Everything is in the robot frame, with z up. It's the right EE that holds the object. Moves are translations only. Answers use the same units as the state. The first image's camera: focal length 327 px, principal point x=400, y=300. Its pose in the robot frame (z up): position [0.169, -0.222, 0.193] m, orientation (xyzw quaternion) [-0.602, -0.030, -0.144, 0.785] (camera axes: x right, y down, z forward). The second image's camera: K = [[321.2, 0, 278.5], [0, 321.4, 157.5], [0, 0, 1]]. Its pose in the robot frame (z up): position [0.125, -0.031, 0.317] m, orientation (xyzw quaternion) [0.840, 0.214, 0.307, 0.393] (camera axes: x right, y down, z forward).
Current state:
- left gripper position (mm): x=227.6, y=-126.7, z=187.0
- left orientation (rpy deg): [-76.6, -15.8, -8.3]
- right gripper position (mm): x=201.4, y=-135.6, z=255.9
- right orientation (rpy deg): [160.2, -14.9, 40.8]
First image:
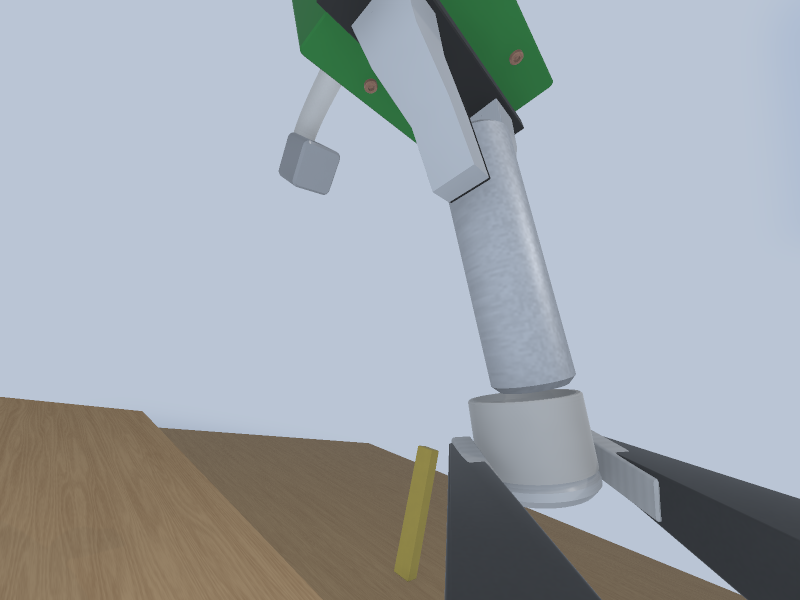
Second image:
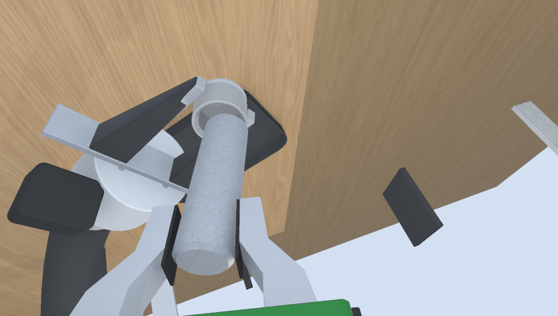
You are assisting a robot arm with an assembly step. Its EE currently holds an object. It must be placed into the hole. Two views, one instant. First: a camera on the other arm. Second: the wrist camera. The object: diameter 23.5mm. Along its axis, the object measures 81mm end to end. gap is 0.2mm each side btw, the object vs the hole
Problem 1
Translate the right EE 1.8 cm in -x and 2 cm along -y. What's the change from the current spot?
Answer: x=-18.0, y=-20.0, z=0.0
